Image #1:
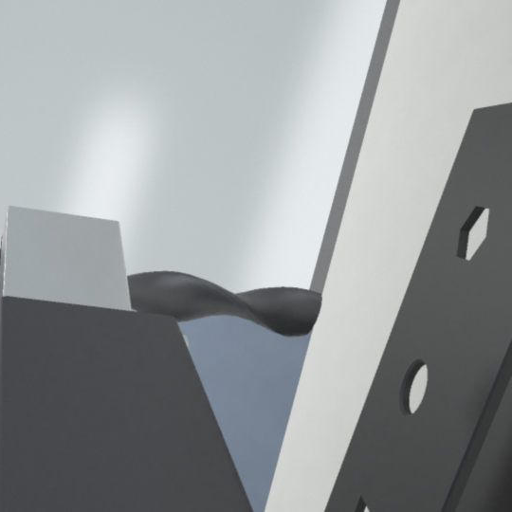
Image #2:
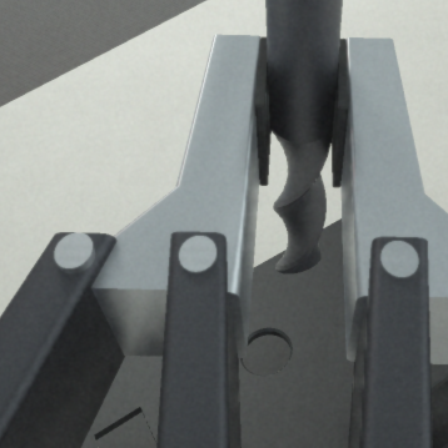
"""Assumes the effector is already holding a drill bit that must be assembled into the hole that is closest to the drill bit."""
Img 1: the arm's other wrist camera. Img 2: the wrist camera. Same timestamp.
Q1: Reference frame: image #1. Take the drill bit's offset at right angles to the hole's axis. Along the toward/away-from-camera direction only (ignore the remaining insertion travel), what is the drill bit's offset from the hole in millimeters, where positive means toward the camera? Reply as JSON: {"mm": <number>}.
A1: {"mm": 6.0}

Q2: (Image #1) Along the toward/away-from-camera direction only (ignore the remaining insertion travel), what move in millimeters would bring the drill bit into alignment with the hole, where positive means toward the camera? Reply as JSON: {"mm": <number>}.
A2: {"mm": -6.0}

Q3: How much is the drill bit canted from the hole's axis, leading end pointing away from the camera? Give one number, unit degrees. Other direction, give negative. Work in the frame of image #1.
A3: +18

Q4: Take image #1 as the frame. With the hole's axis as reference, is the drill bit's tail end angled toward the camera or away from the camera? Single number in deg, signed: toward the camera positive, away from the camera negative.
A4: +18

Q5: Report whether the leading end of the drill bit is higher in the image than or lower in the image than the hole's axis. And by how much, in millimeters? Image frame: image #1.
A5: 9.4 mm higher

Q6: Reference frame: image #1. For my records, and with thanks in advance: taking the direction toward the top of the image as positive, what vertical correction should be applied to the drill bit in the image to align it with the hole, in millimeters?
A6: -9.4 mm

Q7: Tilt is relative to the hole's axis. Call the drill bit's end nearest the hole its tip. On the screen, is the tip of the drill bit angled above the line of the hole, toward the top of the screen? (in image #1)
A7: Yes

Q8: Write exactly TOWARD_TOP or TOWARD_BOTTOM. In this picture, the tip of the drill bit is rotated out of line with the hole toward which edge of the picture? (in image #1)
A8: TOWARD_TOP
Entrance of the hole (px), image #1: (412, 387)
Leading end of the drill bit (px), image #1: (311, 314)
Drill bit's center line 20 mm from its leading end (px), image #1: (228, 304)
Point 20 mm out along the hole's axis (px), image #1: (323, 360)
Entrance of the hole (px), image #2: (266, 351)
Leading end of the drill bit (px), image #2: (298, 261)
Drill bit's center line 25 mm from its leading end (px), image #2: (299, 208)
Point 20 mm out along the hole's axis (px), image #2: (255, 293)
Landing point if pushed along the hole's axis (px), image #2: (309, 339)
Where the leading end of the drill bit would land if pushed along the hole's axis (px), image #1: (435, 350)
